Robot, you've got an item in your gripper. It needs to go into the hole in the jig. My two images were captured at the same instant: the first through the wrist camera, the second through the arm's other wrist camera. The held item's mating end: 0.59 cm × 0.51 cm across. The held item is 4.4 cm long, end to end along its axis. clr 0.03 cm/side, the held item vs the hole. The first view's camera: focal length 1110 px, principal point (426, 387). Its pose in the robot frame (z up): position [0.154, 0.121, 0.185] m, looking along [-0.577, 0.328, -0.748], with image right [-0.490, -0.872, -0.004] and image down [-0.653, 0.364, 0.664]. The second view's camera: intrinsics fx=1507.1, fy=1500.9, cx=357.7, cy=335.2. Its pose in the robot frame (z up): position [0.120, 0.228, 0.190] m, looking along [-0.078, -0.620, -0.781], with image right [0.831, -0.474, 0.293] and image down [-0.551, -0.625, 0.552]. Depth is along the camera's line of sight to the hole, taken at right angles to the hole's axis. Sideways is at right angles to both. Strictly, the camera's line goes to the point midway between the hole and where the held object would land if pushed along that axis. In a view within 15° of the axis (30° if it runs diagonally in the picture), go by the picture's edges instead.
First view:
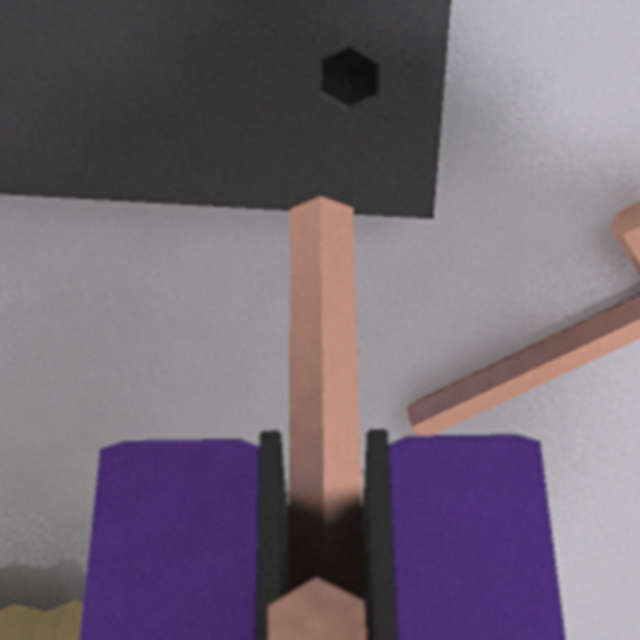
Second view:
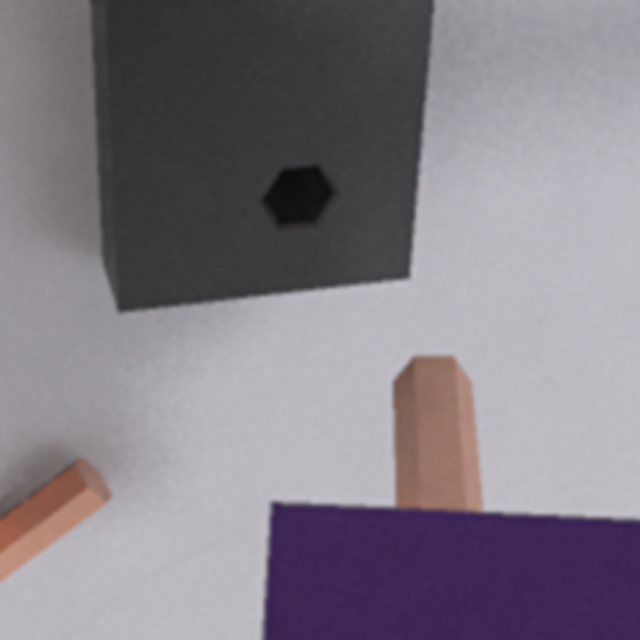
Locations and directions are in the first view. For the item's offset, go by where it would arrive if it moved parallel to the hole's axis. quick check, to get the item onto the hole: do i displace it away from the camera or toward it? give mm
away from the camera, 2.0 mm

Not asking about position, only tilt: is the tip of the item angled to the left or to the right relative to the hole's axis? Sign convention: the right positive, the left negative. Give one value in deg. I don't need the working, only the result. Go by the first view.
-6

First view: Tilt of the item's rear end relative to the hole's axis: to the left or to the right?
Right

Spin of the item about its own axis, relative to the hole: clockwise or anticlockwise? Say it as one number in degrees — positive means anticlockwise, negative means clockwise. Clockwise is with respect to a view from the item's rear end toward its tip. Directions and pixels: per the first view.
2

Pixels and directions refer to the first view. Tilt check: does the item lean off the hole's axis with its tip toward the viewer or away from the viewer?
Toward

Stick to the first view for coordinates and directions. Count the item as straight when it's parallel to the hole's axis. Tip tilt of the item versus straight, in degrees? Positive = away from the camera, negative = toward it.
-16°

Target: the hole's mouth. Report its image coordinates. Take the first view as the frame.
(348, 79)

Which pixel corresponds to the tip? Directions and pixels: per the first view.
(322, 217)

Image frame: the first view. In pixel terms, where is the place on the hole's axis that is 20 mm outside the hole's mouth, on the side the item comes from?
(336, 179)

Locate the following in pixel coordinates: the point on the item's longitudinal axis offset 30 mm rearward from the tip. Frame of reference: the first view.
(326, 549)

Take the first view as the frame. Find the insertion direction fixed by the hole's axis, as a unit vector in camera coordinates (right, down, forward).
[0.00, -0.66, 0.75]

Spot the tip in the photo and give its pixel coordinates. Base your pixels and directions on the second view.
(432, 378)

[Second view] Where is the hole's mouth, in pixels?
(300, 197)

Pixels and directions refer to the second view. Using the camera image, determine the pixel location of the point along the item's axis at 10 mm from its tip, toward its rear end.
(437, 472)

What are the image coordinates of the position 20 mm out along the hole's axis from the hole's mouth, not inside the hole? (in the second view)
(366, 318)

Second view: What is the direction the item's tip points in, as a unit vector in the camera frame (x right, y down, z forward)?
[0.00, -0.63, 0.78]

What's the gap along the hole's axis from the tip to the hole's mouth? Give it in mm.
29.6 mm

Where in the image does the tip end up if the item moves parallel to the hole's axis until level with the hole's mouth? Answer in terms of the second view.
(322, 190)

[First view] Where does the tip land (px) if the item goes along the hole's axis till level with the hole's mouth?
(343, 60)
